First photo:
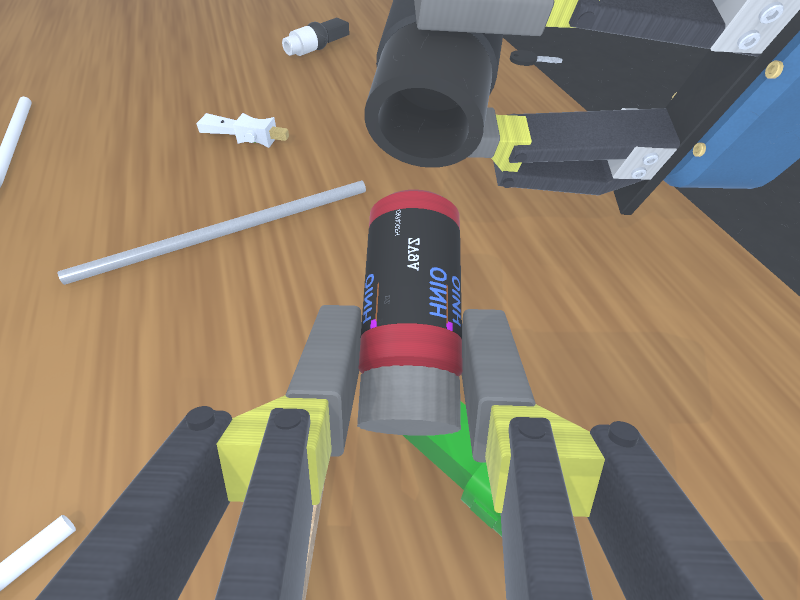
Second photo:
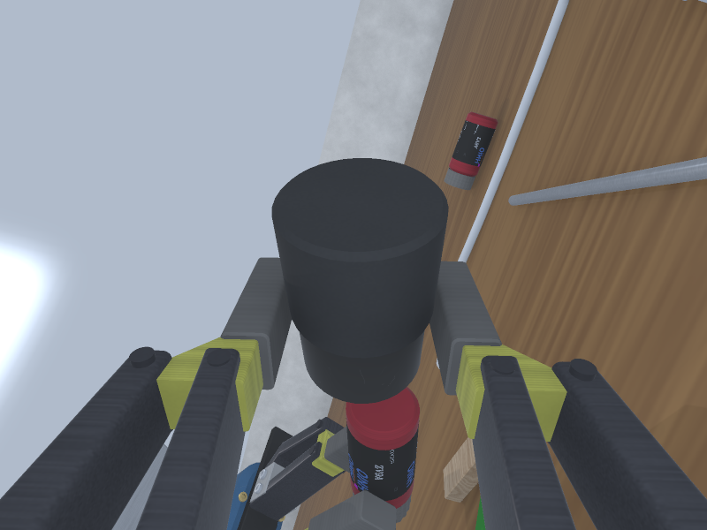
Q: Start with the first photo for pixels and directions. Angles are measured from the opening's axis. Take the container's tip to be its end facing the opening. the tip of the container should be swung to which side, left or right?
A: right

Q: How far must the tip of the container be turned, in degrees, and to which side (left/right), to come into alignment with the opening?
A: 9.1 degrees, right

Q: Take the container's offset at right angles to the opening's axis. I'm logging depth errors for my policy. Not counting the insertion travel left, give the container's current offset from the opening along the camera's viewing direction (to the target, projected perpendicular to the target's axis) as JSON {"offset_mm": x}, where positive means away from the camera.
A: {"offset_mm": 7}

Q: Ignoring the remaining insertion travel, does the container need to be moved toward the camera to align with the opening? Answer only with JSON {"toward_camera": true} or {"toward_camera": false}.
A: {"toward_camera": true}

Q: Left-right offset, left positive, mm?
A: -3 mm

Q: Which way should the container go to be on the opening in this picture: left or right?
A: left

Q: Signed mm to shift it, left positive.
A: 3 mm
